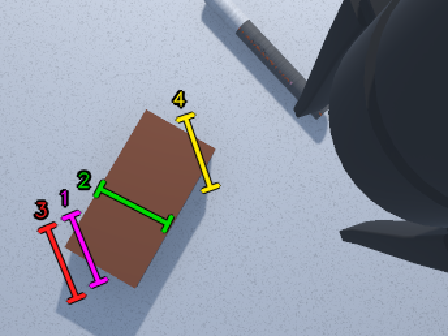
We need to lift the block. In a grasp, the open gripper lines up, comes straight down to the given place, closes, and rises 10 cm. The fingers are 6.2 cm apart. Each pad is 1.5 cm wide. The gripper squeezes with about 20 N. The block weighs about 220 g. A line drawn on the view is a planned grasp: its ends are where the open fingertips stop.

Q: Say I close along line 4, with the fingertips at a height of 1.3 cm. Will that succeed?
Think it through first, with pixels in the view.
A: Open fingertips: (185, 117) and (210, 188)
Way in: clear.
The fingers overlap it by 1.9 cm from their tips.
They meet a corner or a slope.
That's too steep for friction to hold.
Answer: No.
